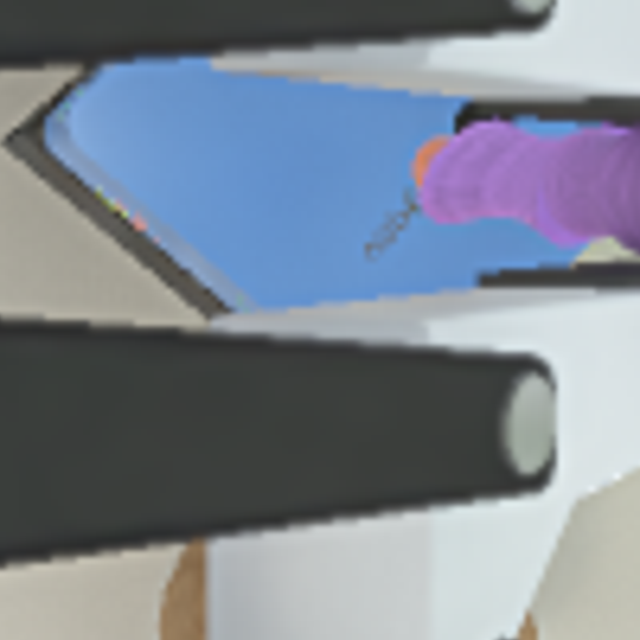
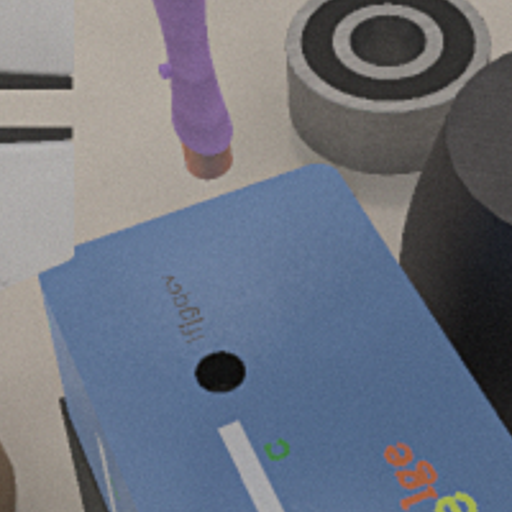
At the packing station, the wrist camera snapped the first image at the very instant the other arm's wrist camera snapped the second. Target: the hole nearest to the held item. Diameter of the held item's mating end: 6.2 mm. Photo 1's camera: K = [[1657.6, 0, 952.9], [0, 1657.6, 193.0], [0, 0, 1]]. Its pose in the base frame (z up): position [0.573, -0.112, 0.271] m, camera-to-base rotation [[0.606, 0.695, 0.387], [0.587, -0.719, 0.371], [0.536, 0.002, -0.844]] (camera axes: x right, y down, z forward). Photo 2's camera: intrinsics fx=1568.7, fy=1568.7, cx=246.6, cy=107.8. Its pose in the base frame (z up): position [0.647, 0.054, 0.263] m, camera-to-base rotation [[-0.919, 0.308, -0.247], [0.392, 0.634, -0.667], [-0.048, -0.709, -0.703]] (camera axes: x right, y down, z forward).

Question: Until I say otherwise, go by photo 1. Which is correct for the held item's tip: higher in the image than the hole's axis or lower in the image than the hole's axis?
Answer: lower

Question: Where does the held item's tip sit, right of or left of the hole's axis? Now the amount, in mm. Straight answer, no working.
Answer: left, 12 mm

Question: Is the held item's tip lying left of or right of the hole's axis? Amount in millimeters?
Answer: left, 12 mm

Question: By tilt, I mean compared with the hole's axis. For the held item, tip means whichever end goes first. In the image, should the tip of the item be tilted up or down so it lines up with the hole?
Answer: down
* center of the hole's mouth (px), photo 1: (485,127)
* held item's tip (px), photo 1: (445,169)
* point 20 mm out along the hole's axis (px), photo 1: (543,121)
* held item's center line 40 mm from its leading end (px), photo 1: (622,186)
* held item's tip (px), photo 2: (209,162)
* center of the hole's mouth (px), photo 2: (220,372)
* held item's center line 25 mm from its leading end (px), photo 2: (183,25)
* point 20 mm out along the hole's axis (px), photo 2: (211,280)
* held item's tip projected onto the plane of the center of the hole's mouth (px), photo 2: (222,296)
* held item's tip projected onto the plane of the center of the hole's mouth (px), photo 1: (373,172)
